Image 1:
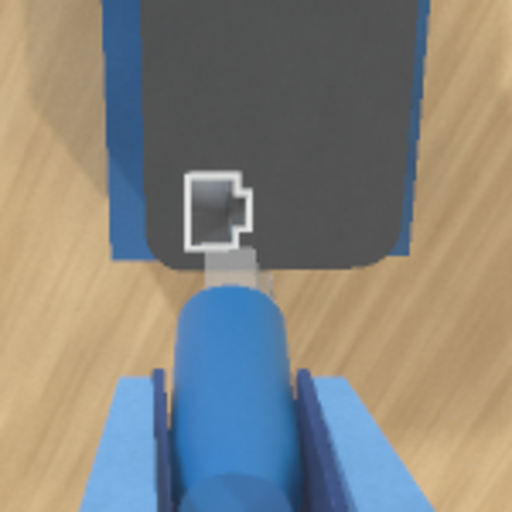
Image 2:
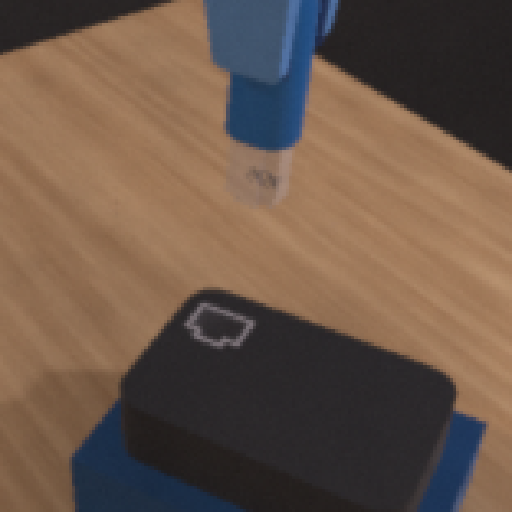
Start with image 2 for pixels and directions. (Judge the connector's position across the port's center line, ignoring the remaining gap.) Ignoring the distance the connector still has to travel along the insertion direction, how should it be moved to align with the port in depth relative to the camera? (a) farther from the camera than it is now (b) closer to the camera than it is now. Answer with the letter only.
a

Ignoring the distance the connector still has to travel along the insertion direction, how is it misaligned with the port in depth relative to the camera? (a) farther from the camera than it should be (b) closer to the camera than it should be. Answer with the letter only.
b

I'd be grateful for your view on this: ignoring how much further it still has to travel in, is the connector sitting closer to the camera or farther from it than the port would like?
closer

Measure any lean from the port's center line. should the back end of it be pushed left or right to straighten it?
left

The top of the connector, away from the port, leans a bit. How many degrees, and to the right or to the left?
3° to the right

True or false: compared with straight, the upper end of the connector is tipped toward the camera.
False

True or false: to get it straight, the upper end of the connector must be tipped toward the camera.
True

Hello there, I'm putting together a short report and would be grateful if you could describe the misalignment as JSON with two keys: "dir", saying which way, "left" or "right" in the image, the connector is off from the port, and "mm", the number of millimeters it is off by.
{"dir": "right", "mm": 6.8}

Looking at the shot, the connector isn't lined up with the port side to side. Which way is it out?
Right

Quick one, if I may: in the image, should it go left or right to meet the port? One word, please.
left
